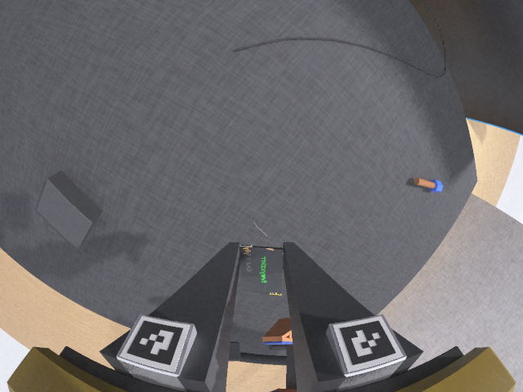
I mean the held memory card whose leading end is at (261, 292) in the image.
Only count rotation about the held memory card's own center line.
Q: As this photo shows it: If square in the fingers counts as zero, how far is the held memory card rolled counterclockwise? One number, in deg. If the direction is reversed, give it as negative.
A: -10.0

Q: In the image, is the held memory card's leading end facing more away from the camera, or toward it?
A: Away
